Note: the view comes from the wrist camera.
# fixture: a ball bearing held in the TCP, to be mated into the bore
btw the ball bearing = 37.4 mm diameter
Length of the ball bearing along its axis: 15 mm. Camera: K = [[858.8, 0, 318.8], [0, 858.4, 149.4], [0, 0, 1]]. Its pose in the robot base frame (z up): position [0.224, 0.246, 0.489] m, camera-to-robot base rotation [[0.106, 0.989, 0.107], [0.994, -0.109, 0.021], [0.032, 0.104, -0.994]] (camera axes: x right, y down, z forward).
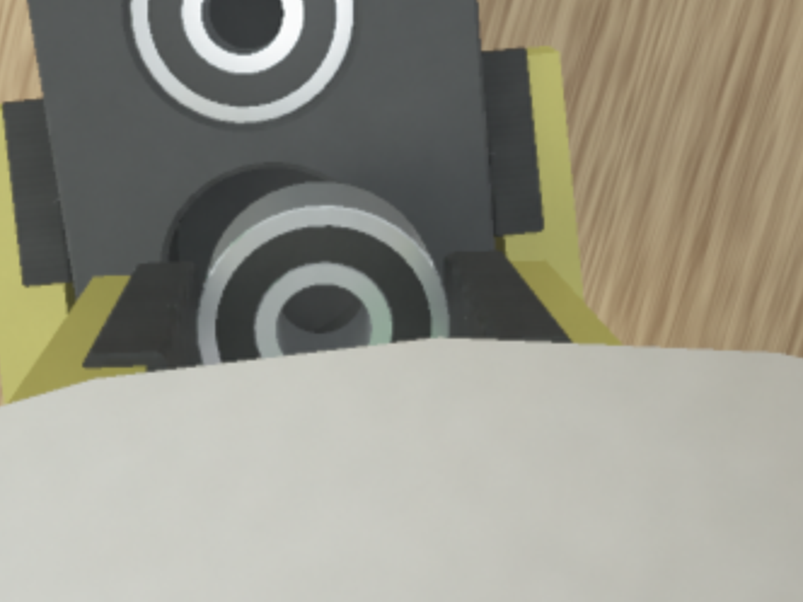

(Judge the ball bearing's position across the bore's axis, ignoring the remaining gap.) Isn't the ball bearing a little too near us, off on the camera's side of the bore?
Yes
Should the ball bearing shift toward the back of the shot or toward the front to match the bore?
Toward the back
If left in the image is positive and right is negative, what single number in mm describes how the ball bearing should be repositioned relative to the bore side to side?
+8 mm
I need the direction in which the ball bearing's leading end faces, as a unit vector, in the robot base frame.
[-0.09, 0.01, -1.00]
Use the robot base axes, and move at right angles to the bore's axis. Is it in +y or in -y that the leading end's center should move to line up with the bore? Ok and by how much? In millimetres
8 mm -y
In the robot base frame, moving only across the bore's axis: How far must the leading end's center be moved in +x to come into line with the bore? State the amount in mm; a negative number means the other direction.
0
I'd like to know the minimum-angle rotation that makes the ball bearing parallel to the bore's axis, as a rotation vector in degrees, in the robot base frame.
[0, 0, 0]
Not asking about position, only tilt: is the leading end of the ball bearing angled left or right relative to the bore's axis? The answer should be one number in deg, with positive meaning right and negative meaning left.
0
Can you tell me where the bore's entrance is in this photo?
(273, 273)
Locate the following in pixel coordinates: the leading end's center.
(320, 292)
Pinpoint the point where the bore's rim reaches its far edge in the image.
(274, 372)
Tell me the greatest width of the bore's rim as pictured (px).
213
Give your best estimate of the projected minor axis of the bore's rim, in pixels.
202
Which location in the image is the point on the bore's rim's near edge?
(272, 168)
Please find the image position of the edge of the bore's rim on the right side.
(379, 272)
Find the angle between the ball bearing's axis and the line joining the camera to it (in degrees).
20
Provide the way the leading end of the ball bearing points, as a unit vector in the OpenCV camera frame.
[-0.03, -0.19, 0.98]
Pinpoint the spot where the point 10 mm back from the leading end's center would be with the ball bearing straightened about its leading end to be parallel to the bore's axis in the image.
(322, 315)
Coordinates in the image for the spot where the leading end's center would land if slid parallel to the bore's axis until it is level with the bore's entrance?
(318, 268)
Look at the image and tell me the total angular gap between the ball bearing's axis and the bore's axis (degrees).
0
